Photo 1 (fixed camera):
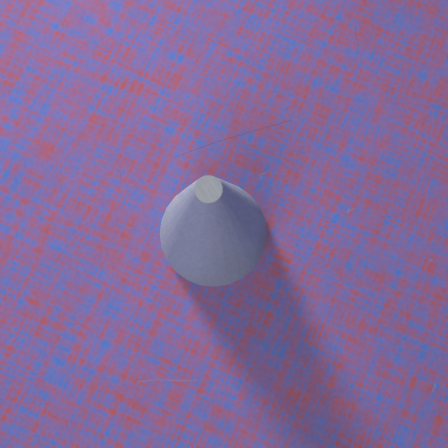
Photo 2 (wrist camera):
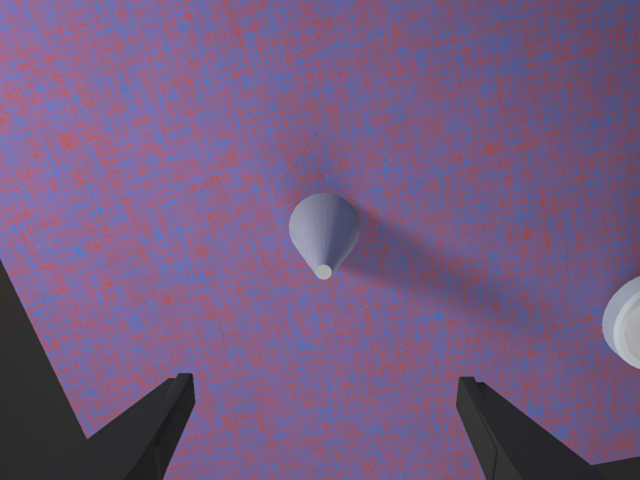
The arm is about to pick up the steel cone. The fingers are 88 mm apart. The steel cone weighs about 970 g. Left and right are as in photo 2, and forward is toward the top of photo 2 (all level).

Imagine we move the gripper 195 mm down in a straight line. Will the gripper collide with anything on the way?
No.
